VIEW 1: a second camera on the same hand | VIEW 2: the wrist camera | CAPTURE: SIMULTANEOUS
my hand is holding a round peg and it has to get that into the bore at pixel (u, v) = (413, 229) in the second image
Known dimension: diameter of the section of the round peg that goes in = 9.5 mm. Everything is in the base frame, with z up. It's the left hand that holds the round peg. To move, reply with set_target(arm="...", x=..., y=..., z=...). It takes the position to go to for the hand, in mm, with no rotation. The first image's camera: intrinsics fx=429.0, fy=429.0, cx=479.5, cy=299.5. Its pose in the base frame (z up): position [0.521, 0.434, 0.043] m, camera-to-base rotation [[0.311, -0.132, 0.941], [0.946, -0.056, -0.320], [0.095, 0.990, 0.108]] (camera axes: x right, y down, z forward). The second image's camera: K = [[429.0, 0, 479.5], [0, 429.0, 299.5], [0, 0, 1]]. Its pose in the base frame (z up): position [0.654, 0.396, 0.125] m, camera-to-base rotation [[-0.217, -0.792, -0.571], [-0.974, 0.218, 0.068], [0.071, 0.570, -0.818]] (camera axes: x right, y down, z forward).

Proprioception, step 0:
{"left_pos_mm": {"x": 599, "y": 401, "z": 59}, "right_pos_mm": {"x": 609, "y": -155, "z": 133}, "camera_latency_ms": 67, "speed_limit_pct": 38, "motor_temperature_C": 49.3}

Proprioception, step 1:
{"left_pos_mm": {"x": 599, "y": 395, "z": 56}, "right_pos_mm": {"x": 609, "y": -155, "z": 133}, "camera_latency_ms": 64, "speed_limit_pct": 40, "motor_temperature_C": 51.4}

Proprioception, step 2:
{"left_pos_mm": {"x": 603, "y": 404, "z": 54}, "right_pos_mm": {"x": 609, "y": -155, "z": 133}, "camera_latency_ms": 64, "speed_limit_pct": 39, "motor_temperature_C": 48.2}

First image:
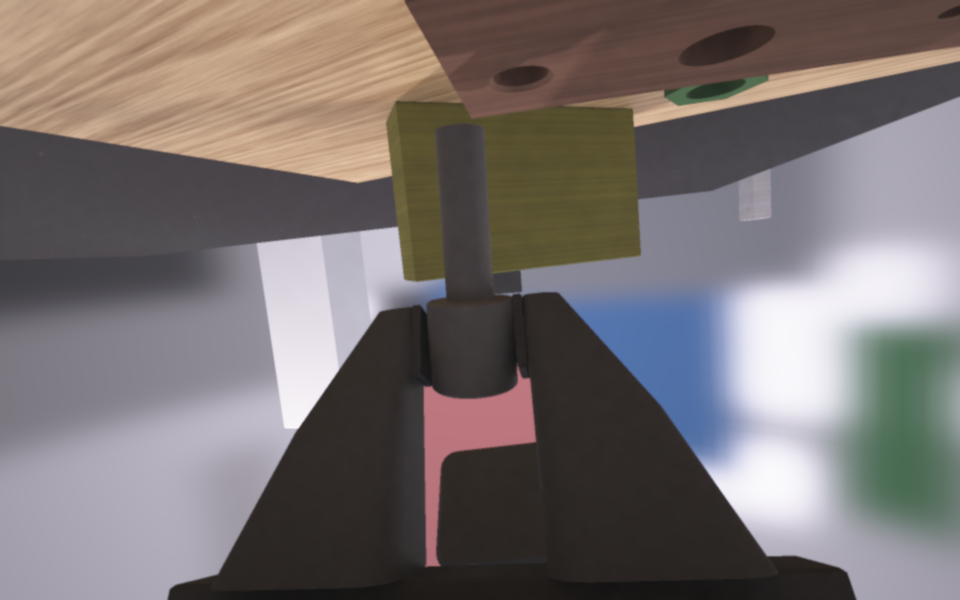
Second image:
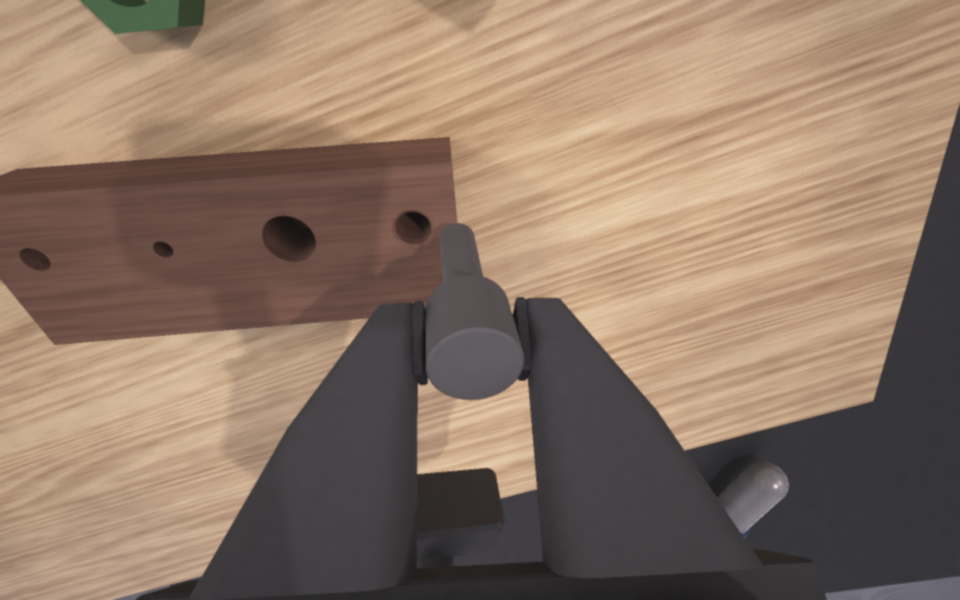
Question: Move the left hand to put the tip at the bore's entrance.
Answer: set_target(arm="left", x=605, y=416, z=46)

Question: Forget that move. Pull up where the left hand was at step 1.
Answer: {"x": 599, "y": 395, "z": 56}

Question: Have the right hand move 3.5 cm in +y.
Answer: set_target(arm="right", x=609, y=-120, z=133)
